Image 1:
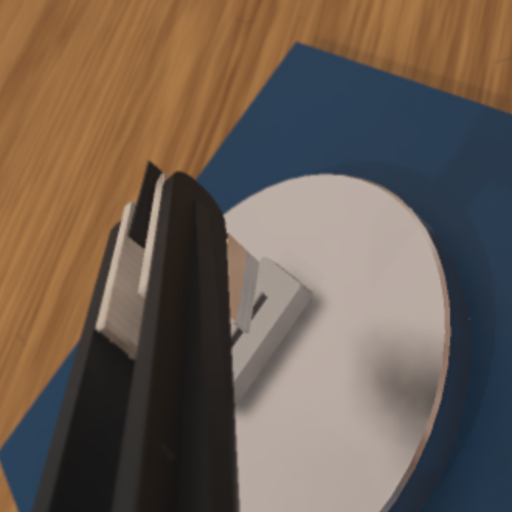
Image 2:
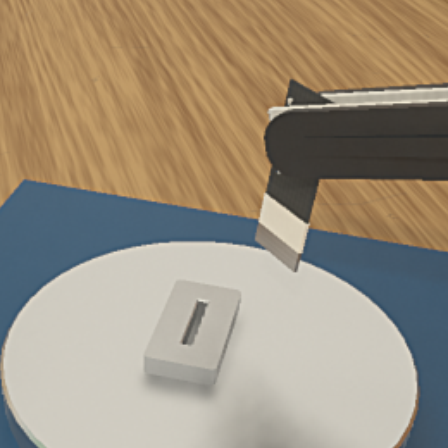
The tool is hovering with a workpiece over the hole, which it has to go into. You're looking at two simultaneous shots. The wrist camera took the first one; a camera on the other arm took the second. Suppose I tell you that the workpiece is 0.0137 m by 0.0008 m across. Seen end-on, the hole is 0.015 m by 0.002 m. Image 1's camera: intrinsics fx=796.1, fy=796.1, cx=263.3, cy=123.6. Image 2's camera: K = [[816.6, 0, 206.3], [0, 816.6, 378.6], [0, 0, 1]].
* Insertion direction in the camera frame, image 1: [0.64, 0.53, 0.56]
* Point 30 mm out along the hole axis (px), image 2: (205, 186)
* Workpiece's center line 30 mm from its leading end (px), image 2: (311, 101)
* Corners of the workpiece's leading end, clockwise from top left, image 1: (255, 262), (259, 262), (249, 332), (245, 333)
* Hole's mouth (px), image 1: (242, 326)
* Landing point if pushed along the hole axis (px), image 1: (301, 327)
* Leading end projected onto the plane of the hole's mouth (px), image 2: (267, 312)
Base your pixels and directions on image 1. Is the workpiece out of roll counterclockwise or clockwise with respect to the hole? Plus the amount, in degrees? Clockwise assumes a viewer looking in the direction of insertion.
Counterclockwise, 42°
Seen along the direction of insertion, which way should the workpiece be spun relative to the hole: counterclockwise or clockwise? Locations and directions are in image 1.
It should be spun clockwise.
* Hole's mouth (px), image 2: (195, 321)
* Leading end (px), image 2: (275, 255)
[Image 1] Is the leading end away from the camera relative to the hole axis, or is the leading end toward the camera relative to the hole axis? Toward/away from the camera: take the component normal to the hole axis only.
Toward
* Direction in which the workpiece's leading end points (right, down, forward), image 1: [0.53, 0.60, 0.60]
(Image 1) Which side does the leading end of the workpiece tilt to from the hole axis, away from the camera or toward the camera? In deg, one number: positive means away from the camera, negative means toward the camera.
5
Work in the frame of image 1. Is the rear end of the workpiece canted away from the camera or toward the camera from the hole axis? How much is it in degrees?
Toward, 5°
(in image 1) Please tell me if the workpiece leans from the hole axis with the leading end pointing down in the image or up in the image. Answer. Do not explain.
Down
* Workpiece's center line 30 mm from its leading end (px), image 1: (146, 203)
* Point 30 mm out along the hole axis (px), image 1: (130, 260)
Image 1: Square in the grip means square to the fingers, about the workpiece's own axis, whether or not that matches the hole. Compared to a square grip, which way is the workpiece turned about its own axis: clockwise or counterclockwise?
Clockwise
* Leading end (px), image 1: (252, 296)
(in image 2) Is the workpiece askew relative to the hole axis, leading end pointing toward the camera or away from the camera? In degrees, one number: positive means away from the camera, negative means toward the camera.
-6
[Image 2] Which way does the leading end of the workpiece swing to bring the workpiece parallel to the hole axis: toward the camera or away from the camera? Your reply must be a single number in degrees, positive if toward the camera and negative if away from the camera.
-6
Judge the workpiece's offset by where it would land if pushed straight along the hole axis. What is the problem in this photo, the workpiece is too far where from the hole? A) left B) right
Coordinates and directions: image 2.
B
